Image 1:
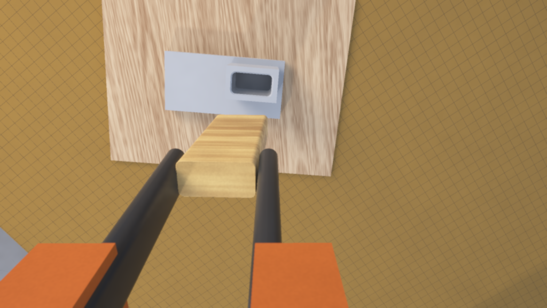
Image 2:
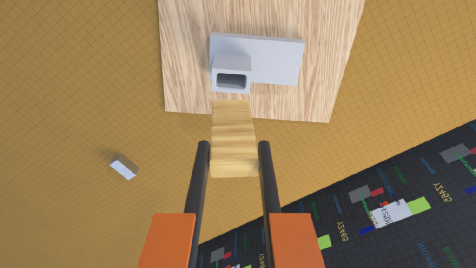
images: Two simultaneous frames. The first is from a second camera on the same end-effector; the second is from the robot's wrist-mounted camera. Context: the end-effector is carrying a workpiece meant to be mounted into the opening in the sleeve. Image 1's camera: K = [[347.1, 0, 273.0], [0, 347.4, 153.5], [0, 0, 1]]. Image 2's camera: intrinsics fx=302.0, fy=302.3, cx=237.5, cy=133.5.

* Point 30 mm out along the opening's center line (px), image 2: (230, 95)
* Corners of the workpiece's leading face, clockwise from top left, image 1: (215, 114), (267, 115), (267, 139), (217, 138)
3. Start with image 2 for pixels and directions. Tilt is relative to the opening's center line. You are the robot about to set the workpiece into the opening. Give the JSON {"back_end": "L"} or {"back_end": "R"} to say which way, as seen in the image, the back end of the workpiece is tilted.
{"back_end": "R"}
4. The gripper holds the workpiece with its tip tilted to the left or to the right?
The tip is tilted to the left.
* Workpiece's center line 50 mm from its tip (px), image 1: (227, 157)
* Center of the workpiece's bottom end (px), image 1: (242, 127)
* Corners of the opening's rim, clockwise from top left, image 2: (216, 73), (246, 75), (245, 89), (215, 87)
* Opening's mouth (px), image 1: (251, 84)
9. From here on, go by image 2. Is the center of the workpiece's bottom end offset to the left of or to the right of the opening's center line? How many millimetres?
Right, 1.0 mm
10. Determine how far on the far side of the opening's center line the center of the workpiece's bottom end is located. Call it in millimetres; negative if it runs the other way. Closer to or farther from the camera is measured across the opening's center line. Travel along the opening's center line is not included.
-15.2
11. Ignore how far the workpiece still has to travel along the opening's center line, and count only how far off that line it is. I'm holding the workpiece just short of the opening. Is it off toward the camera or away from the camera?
It's off toward the camera.
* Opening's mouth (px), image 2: (231, 81)
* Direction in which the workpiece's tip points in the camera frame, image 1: [0.04, -0.33, 0.94]
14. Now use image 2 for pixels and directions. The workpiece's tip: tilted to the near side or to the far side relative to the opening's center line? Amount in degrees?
Far side, 2°
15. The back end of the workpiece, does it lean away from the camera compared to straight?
No
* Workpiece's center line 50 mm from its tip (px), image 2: (233, 144)
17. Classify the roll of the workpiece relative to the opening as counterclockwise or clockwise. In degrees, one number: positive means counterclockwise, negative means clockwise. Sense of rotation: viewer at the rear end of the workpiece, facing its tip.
5
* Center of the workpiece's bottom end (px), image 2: (230, 108)
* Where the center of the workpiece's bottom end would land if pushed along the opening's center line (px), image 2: (232, 67)
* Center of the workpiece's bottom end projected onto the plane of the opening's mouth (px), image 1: (249, 104)
